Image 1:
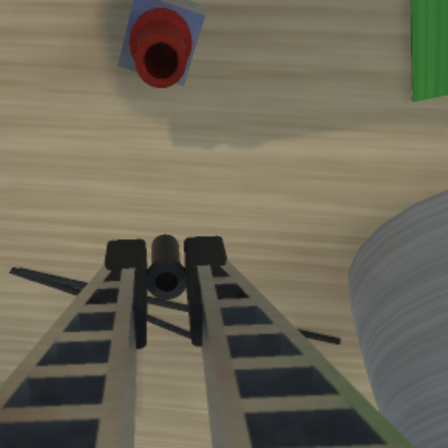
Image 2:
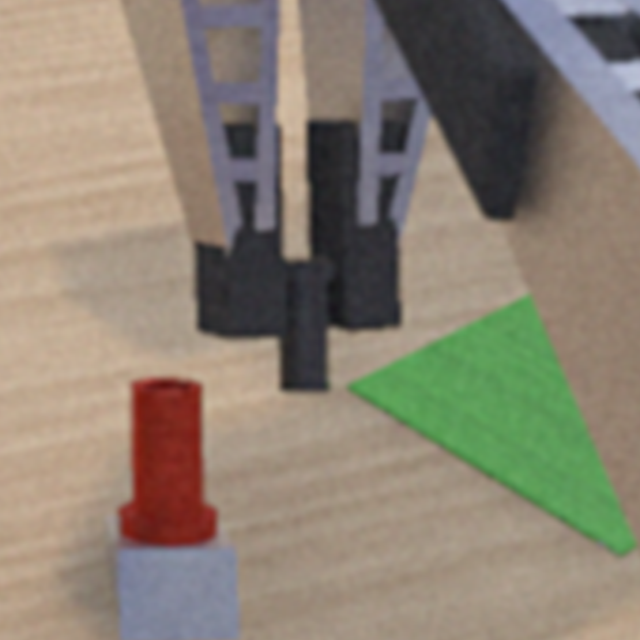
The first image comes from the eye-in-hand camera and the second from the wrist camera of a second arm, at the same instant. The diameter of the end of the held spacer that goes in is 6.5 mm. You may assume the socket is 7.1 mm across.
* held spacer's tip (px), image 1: [165, 246]
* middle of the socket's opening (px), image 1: [160, 61]
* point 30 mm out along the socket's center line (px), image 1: [161, 103]
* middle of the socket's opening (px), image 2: [166, 384]
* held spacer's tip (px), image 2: [304, 389]
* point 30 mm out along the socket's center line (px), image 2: [164, 181]
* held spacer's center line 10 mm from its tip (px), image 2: [302, 310]
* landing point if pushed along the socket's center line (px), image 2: [305, 449]
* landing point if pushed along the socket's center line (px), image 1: [164, 231]
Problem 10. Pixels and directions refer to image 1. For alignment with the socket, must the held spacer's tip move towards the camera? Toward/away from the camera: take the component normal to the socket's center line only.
yes
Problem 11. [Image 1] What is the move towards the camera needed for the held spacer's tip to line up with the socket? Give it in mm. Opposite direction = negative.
39.6
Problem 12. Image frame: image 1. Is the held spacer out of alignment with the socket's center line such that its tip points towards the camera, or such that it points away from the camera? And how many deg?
away, 3 degrees
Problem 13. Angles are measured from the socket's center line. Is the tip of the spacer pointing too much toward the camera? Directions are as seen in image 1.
No
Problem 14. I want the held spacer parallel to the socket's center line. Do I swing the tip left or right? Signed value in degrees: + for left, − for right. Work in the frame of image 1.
-1
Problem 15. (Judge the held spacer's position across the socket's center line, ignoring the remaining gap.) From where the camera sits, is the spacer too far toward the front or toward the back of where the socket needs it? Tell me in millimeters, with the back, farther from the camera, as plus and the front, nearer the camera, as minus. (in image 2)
-35.0 mm
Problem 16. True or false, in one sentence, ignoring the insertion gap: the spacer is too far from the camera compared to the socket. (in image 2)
False, it is not too far from the camera.
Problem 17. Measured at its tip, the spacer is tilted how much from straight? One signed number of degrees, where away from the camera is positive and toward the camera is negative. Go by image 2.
-3°
